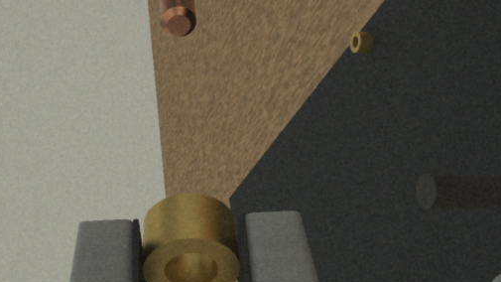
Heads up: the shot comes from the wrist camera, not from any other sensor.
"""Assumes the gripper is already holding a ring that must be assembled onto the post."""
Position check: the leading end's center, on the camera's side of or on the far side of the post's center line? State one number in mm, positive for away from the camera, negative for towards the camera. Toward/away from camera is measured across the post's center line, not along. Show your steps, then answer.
Leading end at (188, 224), post at (178, 25)
Gap along the axis ≈ 63.0 mm
Pushed straight on, it lands at (178, 37)
Its miss has a component of 12.5 px away from the camera
Scale that way ≈ 3.45 px/mm
Offset = 12.5 / 3.45 = 3.6 mm
Final answer: 3.6
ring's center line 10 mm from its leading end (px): (191, 266)
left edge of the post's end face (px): (166, 26)
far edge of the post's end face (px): (179, 35)
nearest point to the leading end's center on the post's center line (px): (188, 210)
